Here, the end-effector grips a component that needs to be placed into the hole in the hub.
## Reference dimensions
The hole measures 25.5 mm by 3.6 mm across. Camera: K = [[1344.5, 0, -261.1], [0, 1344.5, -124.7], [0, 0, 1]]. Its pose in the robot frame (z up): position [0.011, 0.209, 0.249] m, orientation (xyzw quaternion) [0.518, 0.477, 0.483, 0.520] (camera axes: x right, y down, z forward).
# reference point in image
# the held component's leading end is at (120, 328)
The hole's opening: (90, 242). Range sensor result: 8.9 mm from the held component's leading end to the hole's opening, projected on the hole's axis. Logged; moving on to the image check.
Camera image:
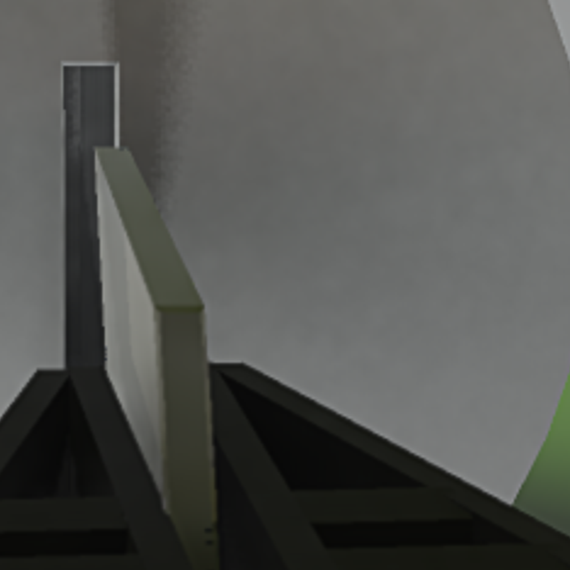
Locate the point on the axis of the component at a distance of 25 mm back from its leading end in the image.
(172, 511)
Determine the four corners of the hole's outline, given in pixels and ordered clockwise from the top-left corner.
(64, 65), (115, 66), (116, 418), (65, 418)
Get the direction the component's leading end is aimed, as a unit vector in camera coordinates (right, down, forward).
[0.18, -0.01, 0.98]
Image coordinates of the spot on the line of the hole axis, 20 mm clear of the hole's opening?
(161, 340)
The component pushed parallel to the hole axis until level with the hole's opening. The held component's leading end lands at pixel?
(92, 286)
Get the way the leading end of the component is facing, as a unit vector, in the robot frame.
[0.99, 0.10, -0.01]
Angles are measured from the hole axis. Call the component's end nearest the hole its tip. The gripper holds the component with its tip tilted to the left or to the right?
The tip is tilted to the right.
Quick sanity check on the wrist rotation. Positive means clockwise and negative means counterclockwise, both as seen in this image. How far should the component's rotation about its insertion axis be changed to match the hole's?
3.0°
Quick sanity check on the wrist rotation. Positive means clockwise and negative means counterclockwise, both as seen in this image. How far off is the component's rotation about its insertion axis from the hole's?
-3.0°
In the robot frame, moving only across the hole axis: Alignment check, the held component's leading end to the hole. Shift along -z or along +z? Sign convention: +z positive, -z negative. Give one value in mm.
-3
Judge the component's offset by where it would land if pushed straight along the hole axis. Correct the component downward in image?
No
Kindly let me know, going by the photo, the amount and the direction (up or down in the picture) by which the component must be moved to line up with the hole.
Up, 3 mm
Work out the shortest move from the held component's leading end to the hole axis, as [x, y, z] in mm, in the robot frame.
[0.0, -0.2, -3.2]
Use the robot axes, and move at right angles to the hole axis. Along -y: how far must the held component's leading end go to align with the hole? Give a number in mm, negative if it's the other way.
0
